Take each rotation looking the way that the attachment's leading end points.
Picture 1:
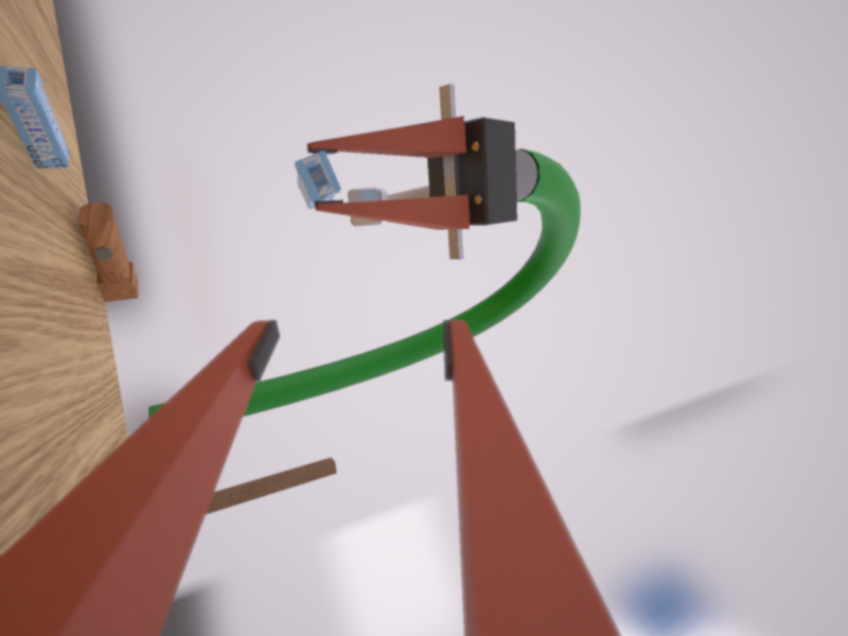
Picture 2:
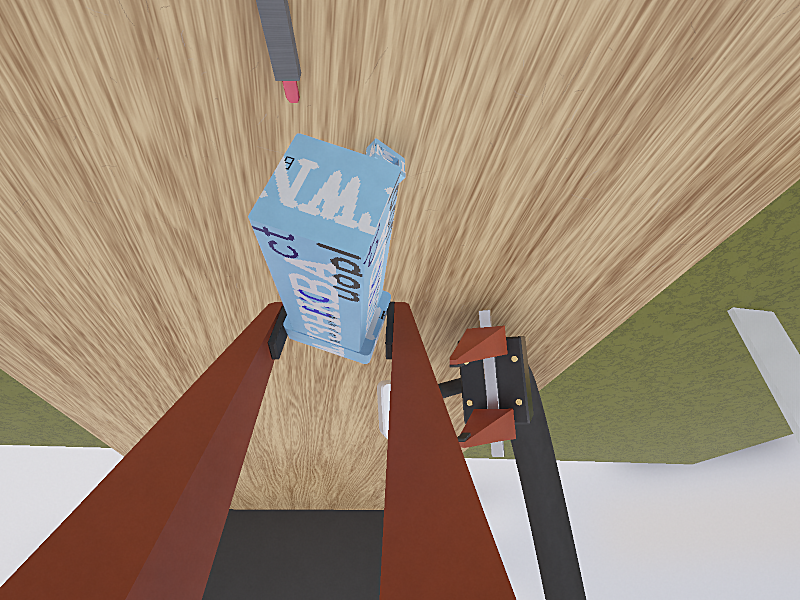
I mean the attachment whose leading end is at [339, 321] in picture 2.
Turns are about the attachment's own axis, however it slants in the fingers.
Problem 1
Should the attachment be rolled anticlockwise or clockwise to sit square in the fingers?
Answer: Anticlockwise
